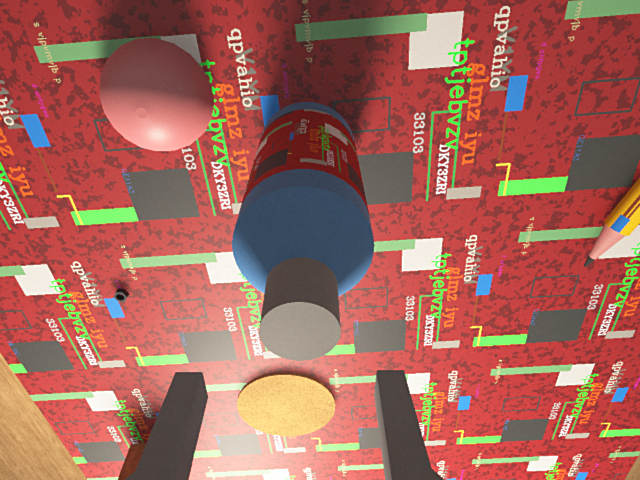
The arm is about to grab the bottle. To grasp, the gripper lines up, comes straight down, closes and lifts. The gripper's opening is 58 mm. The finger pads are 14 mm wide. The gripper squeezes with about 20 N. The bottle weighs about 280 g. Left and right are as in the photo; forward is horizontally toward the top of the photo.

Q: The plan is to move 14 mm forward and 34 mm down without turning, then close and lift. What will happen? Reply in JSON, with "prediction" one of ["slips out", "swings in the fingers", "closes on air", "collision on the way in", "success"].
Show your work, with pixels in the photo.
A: Open fingertips: [220, 288] and [368, 287]
Their height above the table: 141 mm
Way in: clear.
The fingers overlap it by 25 mm from their tips.
Width at the pads: 27 mm
Once gripped, the pads press on it head-on.
Weight: about 280 g
Center of mass: [305, 198], 1 mm horizontally from the middle of where it's gripped
The pads can hold that.
Answer: {"prediction": "success"}
